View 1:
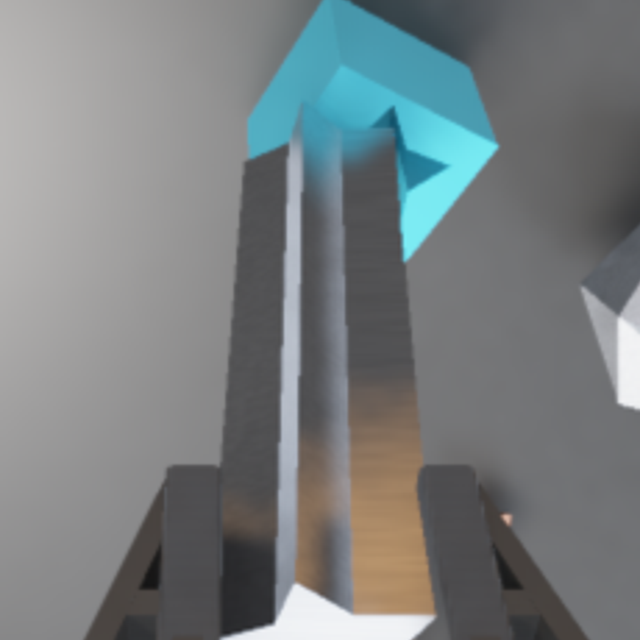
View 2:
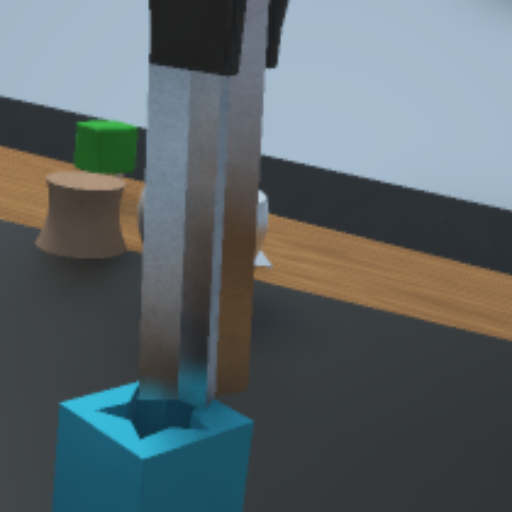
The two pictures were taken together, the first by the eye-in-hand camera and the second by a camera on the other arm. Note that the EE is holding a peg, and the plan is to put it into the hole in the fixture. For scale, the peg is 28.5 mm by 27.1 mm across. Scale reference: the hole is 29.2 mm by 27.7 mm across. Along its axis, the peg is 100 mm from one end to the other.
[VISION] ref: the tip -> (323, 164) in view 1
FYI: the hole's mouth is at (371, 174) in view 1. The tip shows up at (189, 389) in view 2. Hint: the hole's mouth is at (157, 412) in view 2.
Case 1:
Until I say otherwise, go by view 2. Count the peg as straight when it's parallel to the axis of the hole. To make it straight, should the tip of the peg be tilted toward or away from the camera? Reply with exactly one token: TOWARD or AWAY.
AWAY
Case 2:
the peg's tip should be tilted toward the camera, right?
no
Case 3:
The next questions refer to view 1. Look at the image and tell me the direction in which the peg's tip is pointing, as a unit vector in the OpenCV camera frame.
[0.06, -0.70, 0.72]
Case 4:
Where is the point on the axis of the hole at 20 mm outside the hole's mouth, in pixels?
(383, 234)
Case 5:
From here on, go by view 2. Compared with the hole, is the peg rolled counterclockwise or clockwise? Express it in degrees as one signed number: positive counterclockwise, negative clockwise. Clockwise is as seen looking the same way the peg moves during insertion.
28
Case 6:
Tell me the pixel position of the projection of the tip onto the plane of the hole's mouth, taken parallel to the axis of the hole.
(187, 401)
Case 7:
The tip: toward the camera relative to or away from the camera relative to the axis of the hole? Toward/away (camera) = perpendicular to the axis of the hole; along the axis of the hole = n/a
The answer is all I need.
Away
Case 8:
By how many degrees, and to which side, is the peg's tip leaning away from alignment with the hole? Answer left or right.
4 degrees, right
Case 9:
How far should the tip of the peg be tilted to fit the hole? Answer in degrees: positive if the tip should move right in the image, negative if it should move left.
-4°
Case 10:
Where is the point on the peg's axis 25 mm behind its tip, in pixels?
(193, 294)
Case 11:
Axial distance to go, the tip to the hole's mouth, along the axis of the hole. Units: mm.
3 mm
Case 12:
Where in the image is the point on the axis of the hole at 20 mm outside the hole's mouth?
(165, 337)
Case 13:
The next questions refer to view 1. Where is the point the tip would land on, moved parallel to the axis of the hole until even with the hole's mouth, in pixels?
(322, 155)
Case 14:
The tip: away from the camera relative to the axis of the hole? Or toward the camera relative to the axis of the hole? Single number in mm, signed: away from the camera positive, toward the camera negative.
-6
